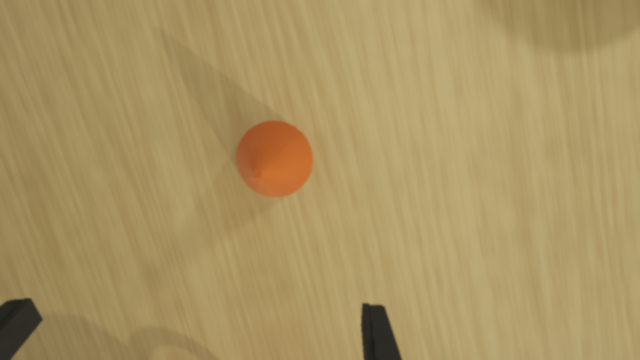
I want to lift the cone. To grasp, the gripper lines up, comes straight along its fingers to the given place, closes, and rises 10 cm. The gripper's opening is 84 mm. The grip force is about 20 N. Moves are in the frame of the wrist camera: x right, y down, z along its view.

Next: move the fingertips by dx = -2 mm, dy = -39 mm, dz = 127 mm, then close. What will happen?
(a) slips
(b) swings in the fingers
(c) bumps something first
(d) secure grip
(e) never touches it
d
